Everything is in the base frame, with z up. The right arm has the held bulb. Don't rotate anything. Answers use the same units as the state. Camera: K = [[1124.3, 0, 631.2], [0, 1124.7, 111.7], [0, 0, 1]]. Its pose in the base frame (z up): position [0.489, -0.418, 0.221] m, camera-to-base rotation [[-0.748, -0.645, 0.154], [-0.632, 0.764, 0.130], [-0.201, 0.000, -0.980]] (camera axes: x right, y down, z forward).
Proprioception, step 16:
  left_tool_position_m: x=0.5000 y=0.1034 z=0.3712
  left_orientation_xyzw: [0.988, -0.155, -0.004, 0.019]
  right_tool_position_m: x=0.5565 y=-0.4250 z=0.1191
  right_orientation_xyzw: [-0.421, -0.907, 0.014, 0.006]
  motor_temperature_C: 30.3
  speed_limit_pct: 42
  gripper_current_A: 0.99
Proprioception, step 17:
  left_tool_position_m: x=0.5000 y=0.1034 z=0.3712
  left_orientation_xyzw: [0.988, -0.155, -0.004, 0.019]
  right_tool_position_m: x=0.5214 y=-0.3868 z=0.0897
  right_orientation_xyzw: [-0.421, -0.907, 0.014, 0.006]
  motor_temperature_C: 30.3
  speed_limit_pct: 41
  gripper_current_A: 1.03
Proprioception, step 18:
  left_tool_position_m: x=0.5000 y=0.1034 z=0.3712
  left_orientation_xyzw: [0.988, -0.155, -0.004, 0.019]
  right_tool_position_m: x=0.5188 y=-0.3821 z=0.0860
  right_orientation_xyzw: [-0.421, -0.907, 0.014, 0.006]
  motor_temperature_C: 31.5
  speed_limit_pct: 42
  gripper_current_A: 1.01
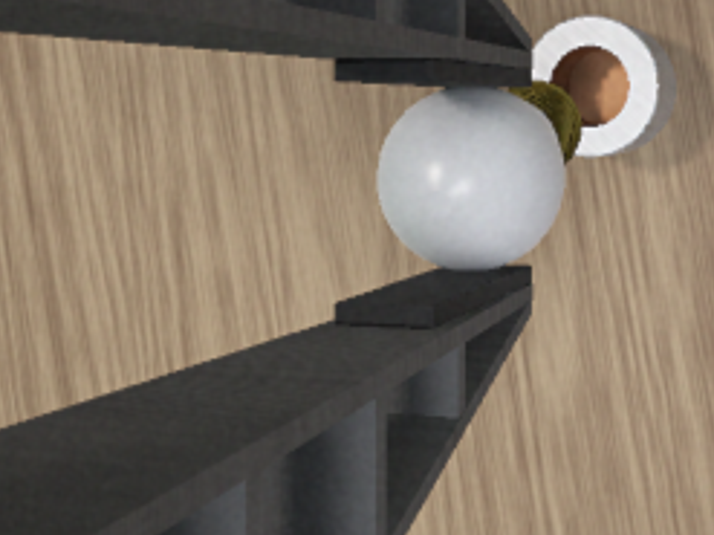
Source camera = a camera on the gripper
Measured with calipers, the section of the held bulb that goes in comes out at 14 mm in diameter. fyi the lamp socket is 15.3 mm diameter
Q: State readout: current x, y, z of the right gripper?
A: x=0.5188 y=-0.3821 z=0.0860
